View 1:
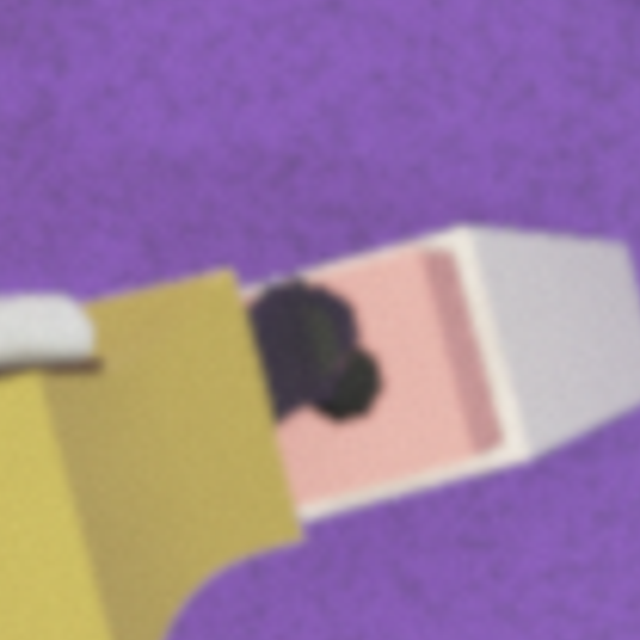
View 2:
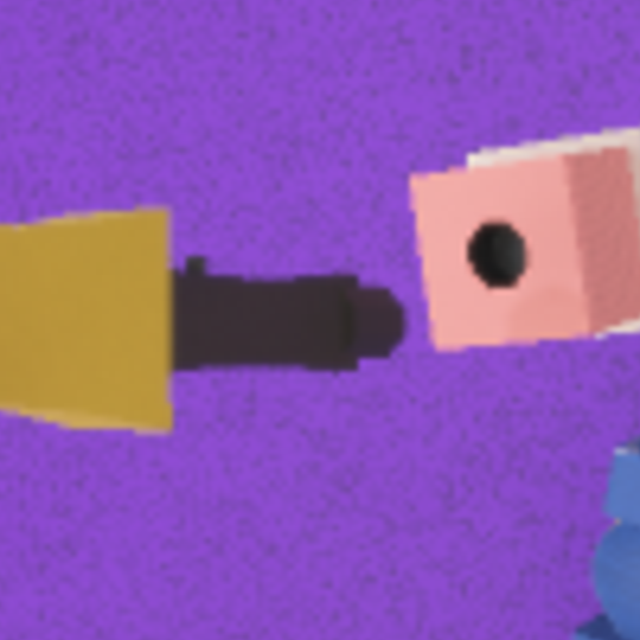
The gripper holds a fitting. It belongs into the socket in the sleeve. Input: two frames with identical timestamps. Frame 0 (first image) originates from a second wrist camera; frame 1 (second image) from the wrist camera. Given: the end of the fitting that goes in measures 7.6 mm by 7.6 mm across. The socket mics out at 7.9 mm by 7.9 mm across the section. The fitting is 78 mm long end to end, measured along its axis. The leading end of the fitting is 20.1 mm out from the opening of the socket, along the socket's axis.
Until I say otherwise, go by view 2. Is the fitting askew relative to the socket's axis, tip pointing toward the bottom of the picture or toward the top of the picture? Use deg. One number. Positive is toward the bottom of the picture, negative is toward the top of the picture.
8

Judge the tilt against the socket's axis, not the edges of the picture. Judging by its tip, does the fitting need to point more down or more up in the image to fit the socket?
up

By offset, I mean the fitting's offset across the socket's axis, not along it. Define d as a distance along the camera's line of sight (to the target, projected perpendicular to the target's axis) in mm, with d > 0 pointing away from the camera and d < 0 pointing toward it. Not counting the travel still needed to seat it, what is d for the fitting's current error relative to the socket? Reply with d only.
4.7

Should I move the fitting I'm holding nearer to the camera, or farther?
I should move it nearer.
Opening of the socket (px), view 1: [342, 381]
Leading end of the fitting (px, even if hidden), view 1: [316, 328]
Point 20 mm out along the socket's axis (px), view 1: [283, 393]
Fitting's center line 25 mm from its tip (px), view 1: [241, 383]
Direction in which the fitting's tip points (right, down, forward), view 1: [0.02, -0.11, 0.99]
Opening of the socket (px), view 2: [497, 254]
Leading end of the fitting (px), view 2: [376, 322]
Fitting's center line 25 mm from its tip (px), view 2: [227, 321]
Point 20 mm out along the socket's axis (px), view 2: [404, 276]
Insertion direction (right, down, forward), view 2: [0.53, -0.01, 0.85]
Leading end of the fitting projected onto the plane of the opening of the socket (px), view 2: [471, 297]
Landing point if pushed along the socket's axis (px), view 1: [372, 323]

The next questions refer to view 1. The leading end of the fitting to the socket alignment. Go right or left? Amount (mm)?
2.8 mm left

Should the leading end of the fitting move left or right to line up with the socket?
Left
